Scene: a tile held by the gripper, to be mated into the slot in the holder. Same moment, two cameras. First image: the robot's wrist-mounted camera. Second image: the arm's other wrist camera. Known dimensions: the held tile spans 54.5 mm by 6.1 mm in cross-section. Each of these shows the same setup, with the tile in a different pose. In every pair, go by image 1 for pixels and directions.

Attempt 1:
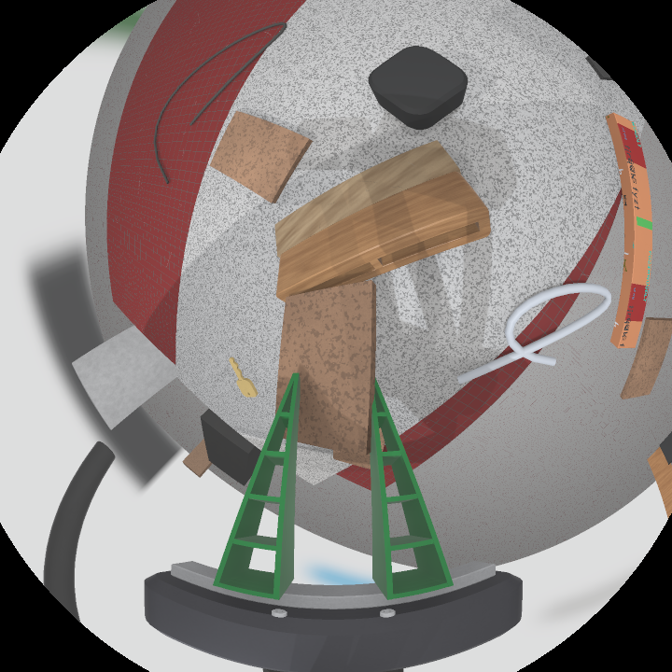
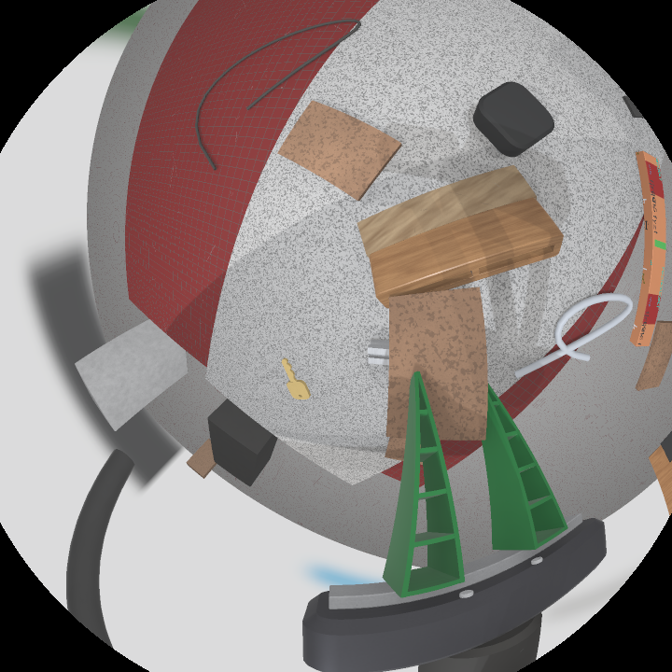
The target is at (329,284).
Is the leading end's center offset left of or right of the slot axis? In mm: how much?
Left, 1 mm
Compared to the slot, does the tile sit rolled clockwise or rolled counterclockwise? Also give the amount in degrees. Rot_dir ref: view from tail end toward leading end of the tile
Clockwise, 4 degrees
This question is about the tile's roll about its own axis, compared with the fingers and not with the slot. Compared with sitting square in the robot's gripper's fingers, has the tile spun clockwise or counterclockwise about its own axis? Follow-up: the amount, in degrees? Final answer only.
Counterclockwise, 30 degrees
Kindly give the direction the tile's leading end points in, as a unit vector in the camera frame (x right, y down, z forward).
[0.05, -0.97, 0.22]

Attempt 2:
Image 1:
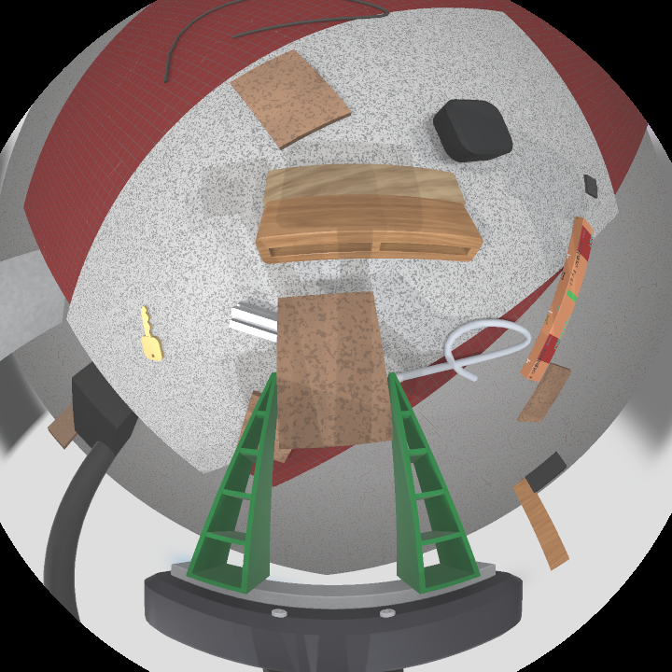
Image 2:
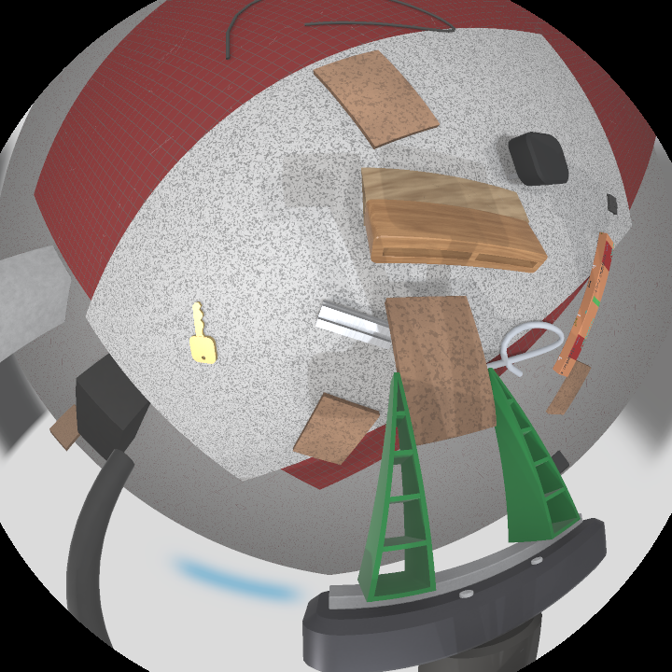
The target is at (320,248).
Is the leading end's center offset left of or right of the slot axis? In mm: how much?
Right, 3 mm
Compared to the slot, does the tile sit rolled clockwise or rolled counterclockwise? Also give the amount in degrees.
Clockwise, 2 degrees
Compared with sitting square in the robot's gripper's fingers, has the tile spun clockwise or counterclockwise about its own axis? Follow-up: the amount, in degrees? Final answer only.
0 degrees
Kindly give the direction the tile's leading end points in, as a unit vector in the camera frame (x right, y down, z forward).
[-0.08, -0.92, 0.37]

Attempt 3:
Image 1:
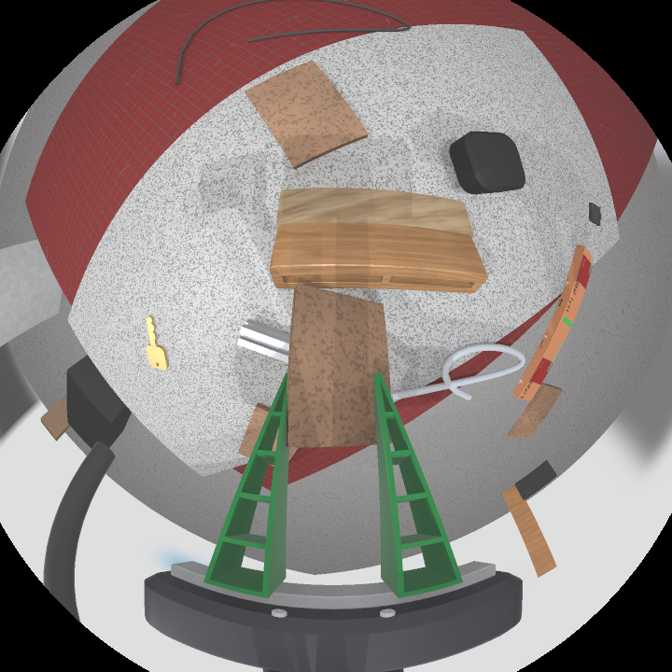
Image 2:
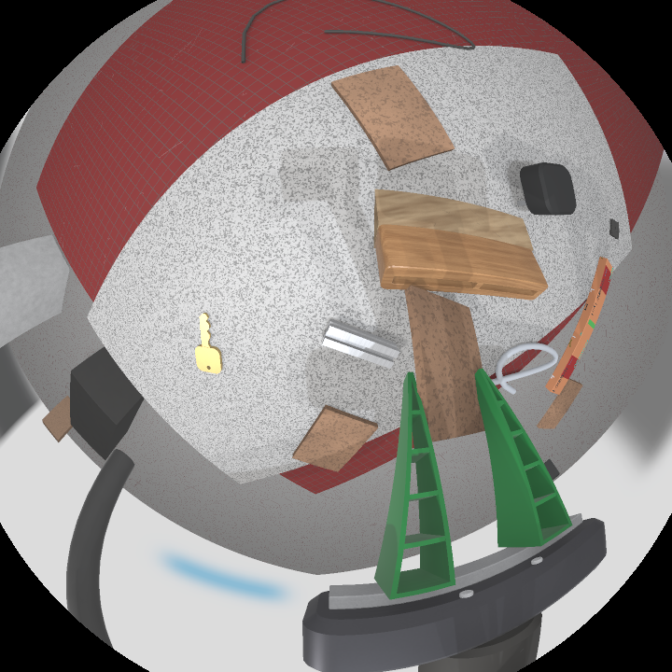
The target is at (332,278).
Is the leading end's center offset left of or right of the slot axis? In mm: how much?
Right, 5 mm
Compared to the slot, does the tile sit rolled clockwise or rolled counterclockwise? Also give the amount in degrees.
Clockwise, 23 degrees
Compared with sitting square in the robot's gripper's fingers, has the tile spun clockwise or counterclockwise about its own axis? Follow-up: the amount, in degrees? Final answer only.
Clockwise, 23 degrees
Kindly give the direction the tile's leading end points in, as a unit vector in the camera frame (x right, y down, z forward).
[0.00, -0.93, 0.38]

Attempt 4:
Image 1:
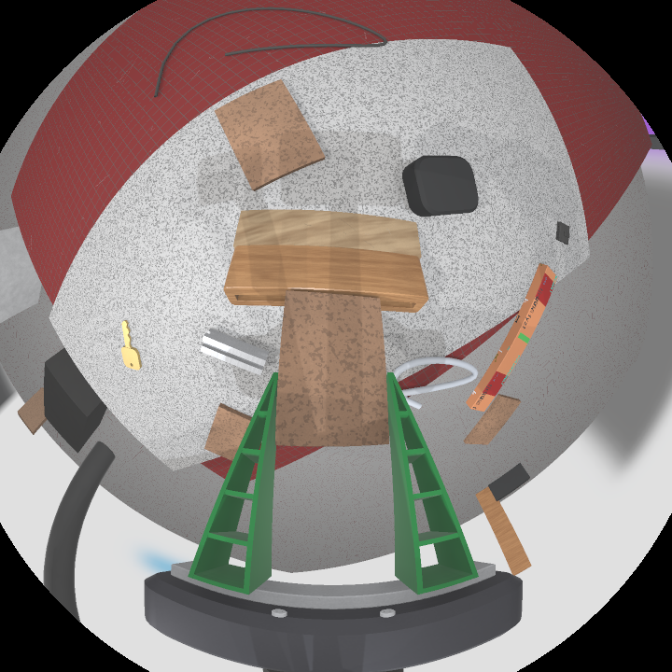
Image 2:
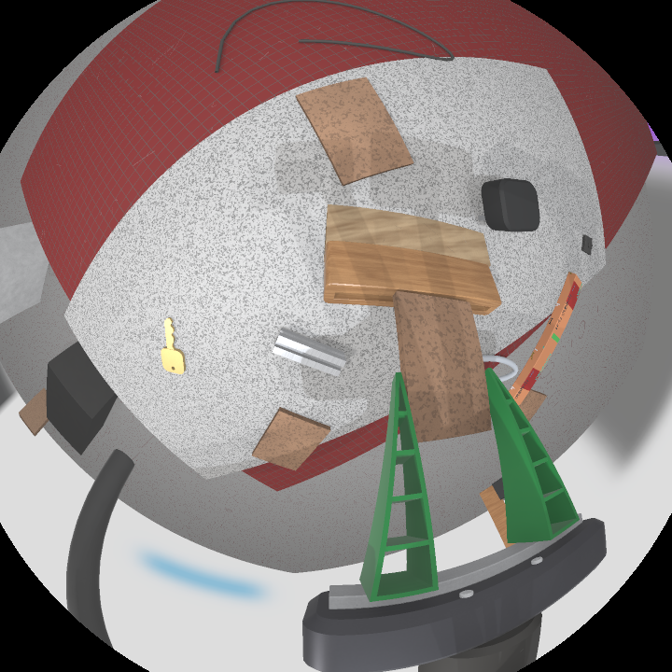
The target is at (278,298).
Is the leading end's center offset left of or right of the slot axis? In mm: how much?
Right, 32 mm
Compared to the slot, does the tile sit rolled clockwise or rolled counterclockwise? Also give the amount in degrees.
Clockwise, 3 degrees
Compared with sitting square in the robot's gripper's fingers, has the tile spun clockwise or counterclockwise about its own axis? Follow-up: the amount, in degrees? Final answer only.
Clockwise, 9 degrees
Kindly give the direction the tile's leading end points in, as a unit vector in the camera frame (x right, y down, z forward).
[0.00, -0.93, 0.38]

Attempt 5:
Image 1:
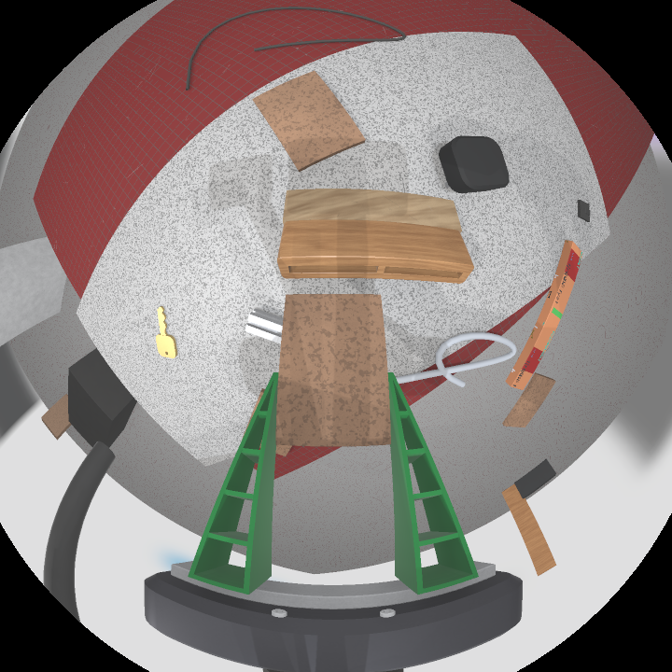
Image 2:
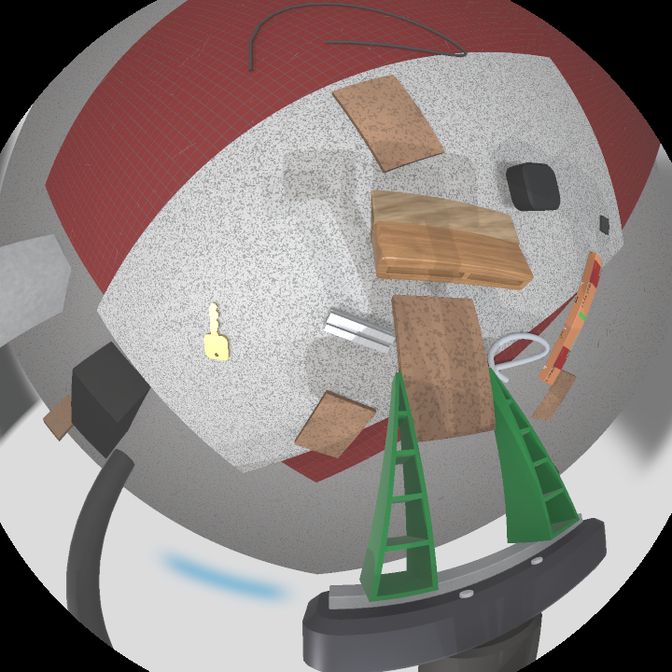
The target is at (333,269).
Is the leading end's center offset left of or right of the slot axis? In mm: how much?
0 mm
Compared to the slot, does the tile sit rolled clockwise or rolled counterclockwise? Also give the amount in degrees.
0 degrees
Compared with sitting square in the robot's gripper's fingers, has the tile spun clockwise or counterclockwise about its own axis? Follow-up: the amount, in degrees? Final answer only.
0 degrees
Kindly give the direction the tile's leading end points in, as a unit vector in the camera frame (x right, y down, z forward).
[0.00, -0.93, 0.38]
